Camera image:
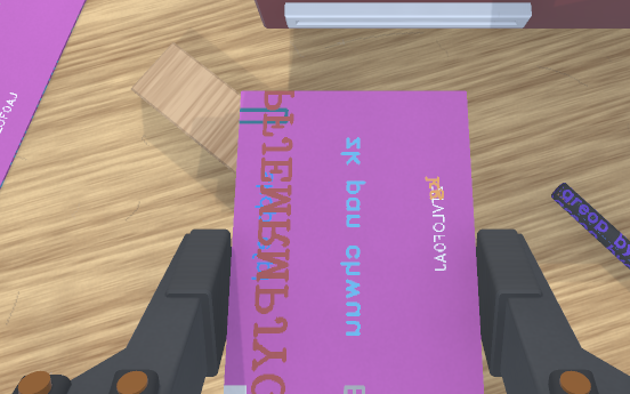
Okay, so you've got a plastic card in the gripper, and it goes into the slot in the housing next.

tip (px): (353, 91)
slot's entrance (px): (407, 22)
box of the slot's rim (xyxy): [299, 21, 515, 24]
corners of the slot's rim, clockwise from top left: (299, 21), (515, 21), (513, 24), (299, 24)
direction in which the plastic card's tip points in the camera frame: [0.00, -0.95, 0.32]
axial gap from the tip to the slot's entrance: 18 mm
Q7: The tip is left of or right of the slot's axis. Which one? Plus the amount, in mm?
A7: left, 13 mm
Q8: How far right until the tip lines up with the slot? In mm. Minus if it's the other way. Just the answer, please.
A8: 13
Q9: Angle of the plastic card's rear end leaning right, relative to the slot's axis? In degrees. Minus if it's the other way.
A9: 0
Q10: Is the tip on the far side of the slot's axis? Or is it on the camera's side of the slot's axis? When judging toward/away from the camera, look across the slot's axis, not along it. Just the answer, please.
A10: camera's side
